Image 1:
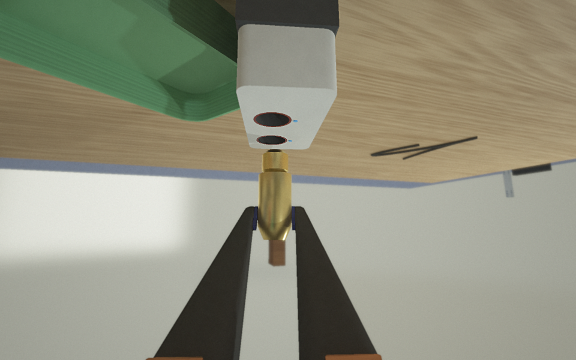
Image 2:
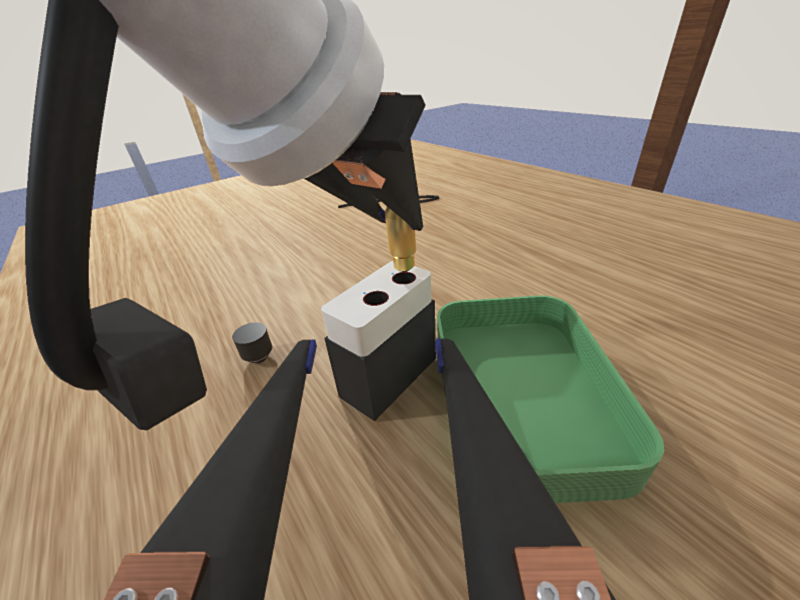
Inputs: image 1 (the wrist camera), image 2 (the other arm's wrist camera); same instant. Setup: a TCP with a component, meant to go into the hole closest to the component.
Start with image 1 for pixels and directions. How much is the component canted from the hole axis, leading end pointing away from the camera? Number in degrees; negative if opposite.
2
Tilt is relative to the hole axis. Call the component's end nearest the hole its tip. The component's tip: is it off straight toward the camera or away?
Away, by 2°.
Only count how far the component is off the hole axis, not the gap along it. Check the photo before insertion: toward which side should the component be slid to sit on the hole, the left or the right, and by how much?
The left, 2.1 mm
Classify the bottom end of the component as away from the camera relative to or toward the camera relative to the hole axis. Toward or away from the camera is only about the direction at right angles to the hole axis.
Away
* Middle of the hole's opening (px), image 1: (271, 140)
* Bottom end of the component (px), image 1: (275, 151)
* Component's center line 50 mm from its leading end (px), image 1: (274, 239)
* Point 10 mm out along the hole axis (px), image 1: (271, 157)
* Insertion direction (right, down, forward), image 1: [-0.01, -0.99, 0.17]
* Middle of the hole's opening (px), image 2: (403, 277)
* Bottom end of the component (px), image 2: (404, 267)
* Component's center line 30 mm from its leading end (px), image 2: (400, 229)
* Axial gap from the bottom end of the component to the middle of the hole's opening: 5.8 mm
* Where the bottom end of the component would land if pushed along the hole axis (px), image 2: (404, 274)
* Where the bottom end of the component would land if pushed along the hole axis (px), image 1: (275, 142)
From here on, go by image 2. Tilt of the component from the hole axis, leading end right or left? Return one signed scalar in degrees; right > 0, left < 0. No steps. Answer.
1
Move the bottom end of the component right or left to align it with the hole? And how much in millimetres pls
Left, 0.9 mm
